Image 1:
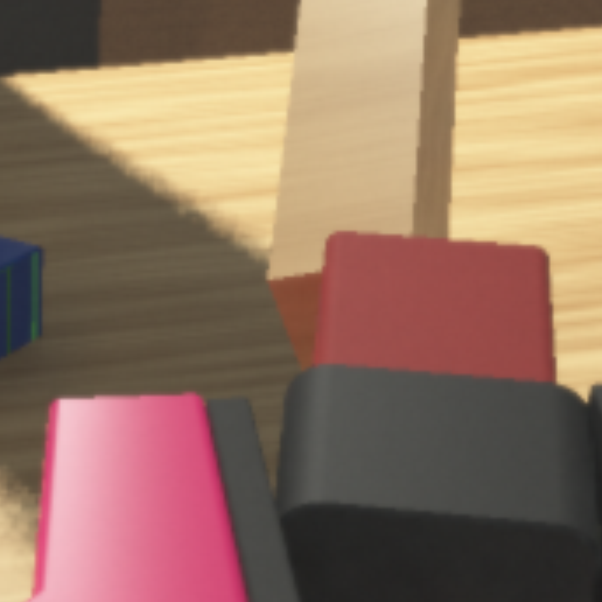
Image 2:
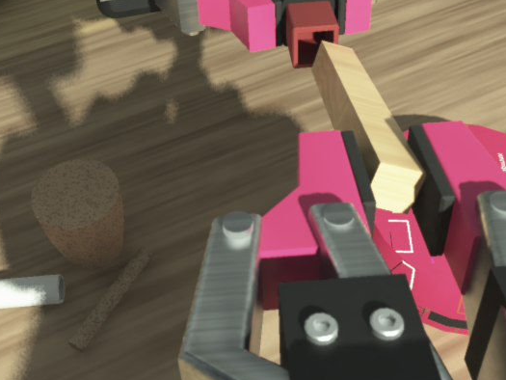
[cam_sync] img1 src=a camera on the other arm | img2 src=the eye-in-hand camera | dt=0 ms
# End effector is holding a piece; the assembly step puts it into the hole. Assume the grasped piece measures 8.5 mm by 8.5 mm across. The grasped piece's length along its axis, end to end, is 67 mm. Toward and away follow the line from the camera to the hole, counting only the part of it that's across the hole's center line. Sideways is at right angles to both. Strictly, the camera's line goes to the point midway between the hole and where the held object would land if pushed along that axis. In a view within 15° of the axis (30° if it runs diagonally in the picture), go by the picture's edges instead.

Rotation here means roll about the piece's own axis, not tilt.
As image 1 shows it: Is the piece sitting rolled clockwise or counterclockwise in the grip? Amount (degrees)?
Counterclockwise, 19°
